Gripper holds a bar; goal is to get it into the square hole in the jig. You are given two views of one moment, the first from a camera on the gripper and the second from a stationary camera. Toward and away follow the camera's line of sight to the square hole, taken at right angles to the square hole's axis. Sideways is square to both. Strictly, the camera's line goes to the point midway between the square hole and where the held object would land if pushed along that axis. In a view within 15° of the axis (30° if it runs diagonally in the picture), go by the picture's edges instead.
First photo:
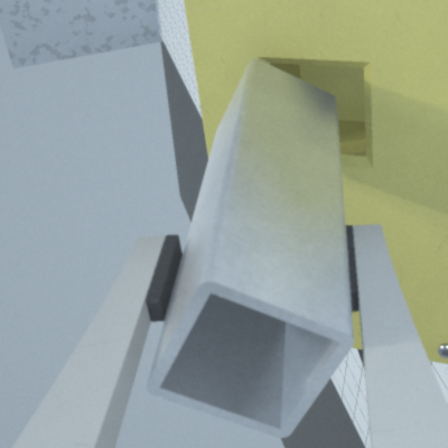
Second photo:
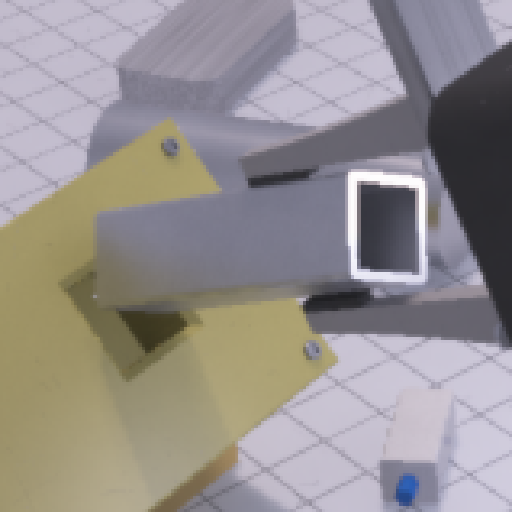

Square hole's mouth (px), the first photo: [316, 114]
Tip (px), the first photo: [275, 117]
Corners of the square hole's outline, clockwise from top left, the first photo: [267, 66], [361, 71], [364, 160], [276, 152]
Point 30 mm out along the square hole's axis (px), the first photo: [267, 179]
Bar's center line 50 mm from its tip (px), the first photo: [260, 252]
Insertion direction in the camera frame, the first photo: [0.31, -0.50, 0.81]
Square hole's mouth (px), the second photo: [132, 304]
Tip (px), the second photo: [133, 262]
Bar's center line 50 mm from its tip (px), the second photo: [299, 239]
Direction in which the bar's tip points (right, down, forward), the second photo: [-0.71, 0.14, 0.69]
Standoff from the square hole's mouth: 6 mm
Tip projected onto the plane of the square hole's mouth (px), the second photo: [118, 273]
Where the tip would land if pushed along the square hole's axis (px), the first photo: [285, 105]
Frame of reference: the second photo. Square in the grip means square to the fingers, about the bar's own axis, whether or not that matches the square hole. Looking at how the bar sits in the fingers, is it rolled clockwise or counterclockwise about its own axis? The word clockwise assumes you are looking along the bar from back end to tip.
Clockwise
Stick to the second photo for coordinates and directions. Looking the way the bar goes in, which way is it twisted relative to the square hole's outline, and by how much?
Clockwise, 30°
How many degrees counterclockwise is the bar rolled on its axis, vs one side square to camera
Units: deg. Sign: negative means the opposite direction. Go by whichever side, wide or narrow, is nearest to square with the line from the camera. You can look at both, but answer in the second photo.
-9
